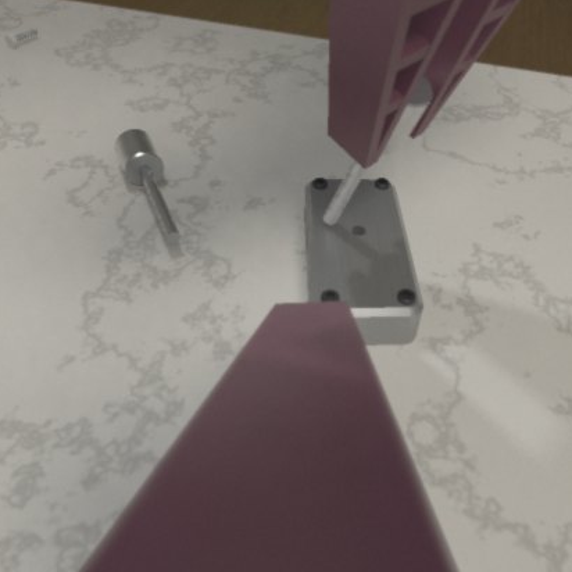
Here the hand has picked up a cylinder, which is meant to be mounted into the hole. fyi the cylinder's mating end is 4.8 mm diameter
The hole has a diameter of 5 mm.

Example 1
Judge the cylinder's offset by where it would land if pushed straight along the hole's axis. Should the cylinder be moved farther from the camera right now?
No

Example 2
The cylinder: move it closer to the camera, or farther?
Closer

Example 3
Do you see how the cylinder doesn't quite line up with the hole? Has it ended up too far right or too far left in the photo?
It's ended up too far left.

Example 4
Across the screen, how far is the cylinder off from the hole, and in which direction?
10.0 mm to the left

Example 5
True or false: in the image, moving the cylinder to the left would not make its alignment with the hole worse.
False

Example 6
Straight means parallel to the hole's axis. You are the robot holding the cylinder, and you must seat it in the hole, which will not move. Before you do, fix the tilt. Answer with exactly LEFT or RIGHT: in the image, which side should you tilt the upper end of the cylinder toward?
LEFT

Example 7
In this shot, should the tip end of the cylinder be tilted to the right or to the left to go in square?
It should be tilted to the right.

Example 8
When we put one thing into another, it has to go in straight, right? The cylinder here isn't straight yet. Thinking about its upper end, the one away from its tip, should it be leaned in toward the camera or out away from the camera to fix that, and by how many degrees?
Out away from the camera, 14 degrees.

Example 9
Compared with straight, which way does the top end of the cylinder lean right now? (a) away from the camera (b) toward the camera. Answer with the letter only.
b
